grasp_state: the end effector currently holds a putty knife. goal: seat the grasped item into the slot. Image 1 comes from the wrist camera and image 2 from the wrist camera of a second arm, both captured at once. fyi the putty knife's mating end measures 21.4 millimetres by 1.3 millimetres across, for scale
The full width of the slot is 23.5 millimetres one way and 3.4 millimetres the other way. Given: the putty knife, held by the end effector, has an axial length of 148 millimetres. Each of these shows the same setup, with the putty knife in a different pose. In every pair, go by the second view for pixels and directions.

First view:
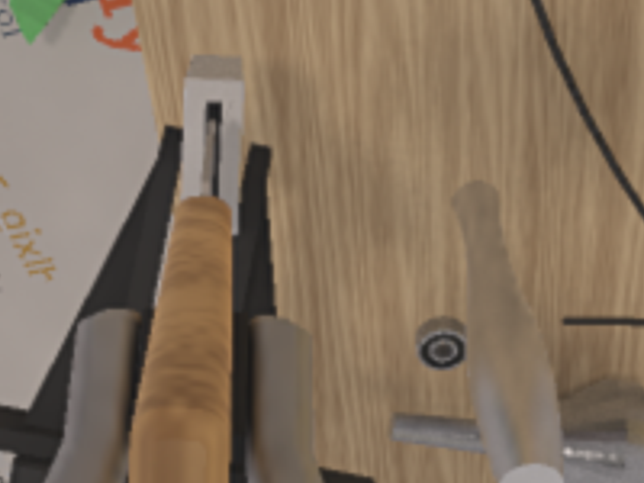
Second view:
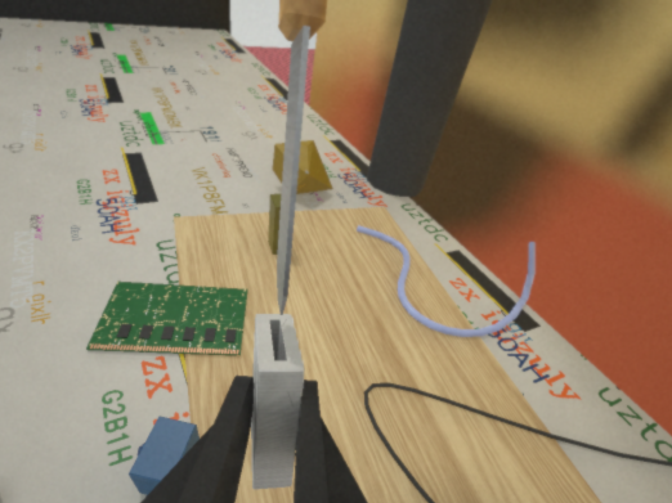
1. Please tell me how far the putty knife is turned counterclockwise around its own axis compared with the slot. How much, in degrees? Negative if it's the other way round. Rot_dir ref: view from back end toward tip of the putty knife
0
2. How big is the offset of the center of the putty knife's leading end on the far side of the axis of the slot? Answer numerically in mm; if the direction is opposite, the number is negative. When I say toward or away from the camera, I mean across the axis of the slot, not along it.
0.0
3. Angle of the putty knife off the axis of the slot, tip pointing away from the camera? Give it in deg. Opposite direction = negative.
0
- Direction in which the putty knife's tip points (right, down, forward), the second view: [-0.11, 0.89, 0.43]
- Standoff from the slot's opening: 10.4 mm

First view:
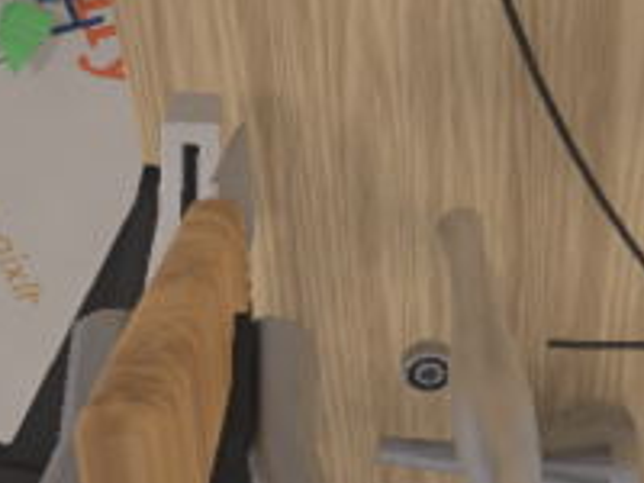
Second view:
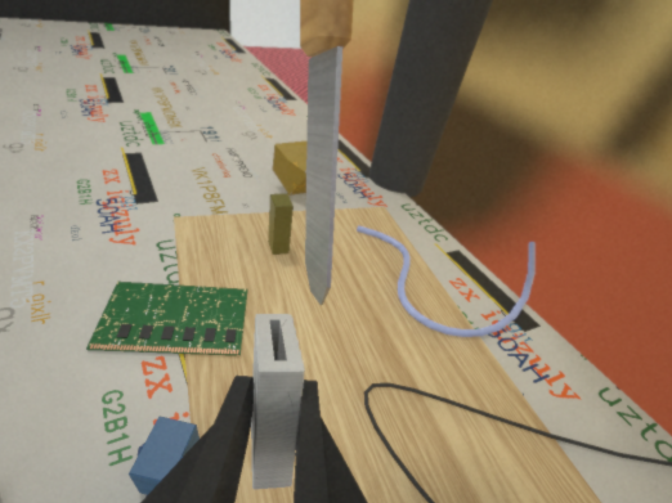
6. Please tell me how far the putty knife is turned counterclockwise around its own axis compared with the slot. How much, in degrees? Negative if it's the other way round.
+8
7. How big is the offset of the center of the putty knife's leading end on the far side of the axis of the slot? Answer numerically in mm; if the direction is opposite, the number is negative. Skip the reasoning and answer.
+10.3
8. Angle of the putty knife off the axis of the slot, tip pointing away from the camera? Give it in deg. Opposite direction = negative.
+1
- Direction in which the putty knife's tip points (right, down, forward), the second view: [-0.03, 0.90, 0.44]
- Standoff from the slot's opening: 9.6 mm
